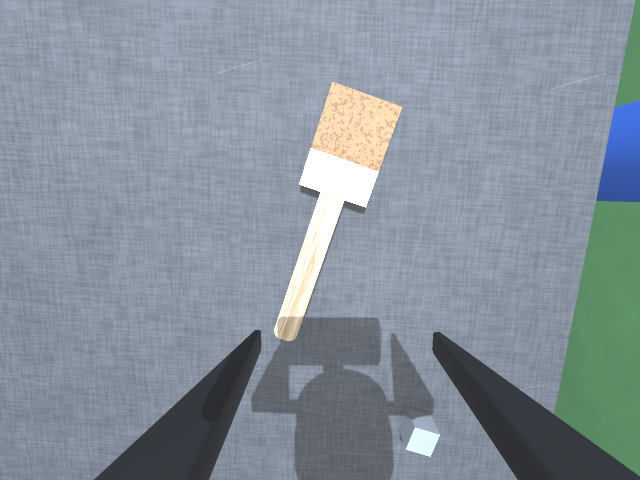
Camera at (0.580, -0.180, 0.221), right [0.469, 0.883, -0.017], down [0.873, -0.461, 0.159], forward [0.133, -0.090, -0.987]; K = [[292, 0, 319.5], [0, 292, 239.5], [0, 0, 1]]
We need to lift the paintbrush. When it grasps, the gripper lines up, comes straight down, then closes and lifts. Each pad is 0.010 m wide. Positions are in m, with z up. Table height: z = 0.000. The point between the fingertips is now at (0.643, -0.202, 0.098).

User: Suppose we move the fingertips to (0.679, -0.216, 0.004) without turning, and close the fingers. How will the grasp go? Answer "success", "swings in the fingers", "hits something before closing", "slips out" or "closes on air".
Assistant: hits something before closing

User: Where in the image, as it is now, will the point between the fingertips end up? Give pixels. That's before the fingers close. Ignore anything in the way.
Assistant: (343, 326)

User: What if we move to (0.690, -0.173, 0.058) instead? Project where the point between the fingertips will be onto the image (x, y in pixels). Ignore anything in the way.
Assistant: (420, 351)

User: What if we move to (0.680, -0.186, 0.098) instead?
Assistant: (414, 392)

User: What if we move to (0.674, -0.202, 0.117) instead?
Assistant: (385, 429)

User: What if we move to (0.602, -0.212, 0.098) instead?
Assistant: (282, 272)

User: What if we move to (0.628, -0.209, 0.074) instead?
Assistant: (318, 300)

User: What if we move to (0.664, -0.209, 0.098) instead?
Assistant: (353, 384)

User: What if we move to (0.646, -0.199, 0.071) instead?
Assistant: (350, 317)

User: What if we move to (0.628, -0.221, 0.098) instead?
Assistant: (292, 332)
